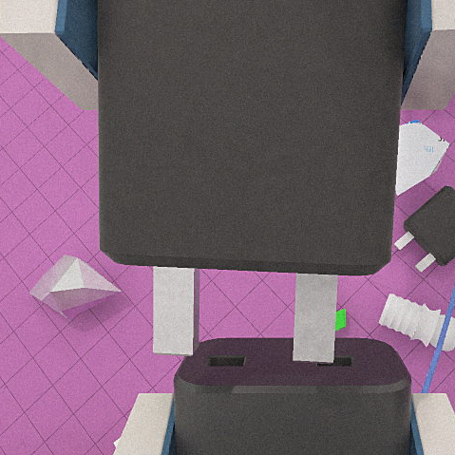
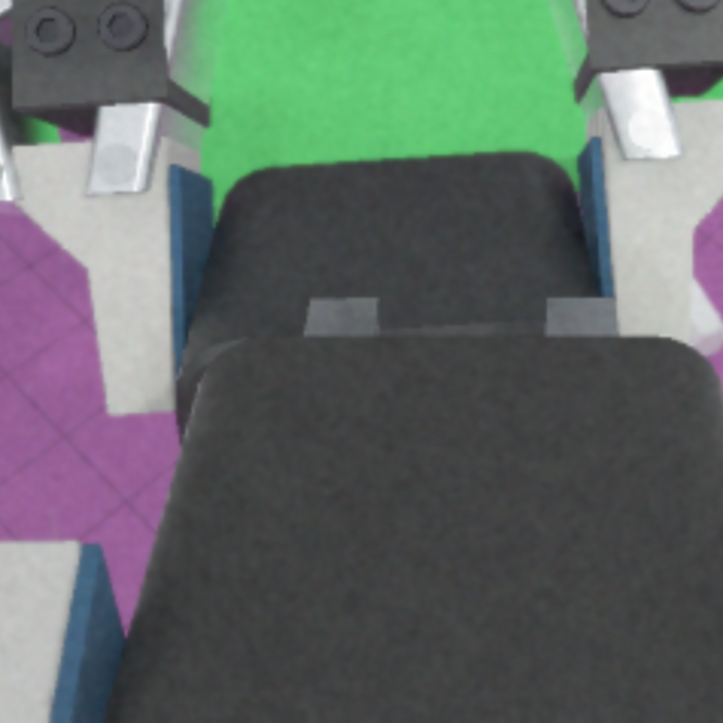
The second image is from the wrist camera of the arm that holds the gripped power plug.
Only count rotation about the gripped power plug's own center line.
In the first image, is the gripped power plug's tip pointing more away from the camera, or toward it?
Away

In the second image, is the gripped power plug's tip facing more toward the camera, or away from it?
Away

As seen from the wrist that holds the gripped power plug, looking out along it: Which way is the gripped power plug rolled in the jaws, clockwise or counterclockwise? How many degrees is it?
0°
